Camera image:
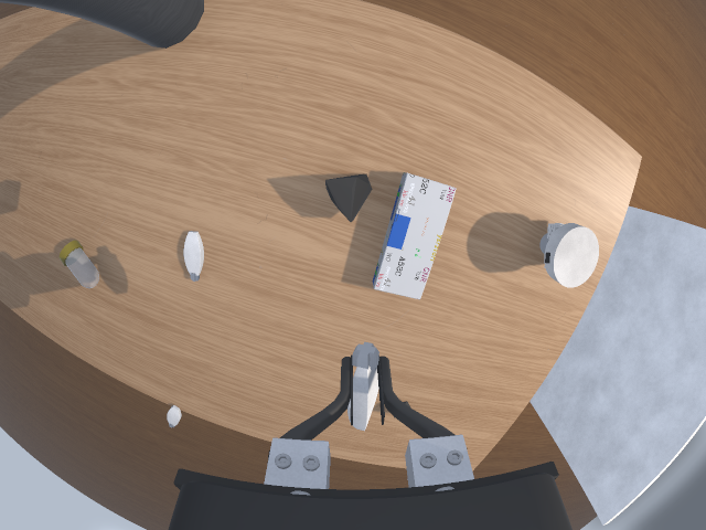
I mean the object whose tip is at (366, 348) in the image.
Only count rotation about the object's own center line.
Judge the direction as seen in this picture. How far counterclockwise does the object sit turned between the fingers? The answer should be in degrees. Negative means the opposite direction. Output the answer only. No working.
-18
